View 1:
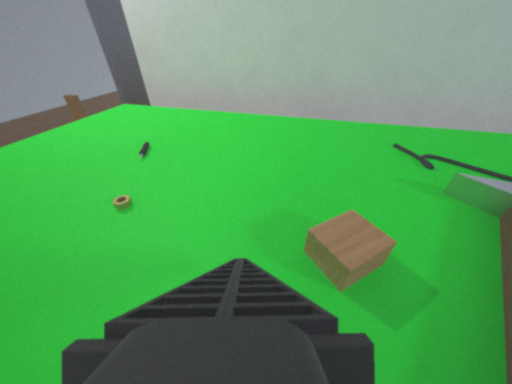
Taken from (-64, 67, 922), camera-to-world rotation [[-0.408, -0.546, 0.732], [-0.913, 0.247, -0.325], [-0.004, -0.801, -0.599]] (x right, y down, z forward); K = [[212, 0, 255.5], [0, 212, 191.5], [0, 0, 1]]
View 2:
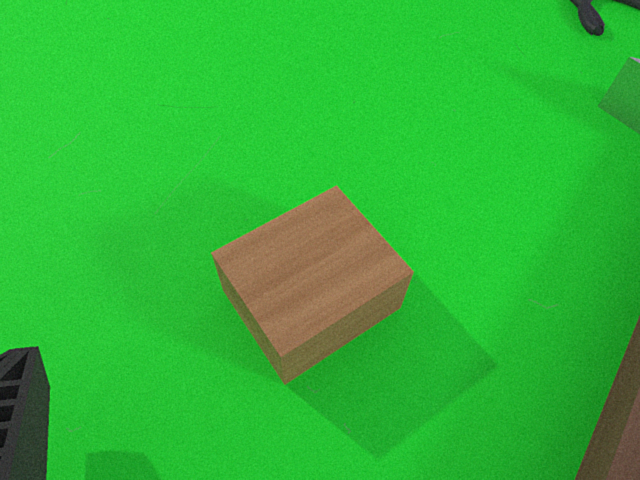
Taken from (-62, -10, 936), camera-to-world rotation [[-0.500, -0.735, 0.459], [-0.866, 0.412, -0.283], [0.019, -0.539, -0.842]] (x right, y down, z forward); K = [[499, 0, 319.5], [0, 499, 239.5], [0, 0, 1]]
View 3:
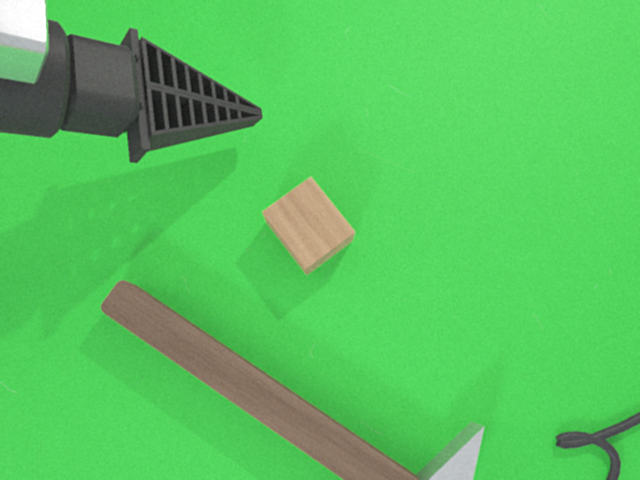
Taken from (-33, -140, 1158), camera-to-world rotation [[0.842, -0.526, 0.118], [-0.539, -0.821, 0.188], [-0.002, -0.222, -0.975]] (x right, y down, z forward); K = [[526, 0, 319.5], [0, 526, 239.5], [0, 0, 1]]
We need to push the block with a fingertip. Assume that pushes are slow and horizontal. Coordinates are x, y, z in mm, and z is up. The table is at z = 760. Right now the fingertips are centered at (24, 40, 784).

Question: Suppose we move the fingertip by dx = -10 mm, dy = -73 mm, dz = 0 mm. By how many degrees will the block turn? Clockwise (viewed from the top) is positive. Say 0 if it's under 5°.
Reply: 0

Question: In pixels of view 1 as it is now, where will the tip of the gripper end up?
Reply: (329, 245)

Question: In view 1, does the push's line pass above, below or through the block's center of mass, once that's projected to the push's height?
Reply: Through it
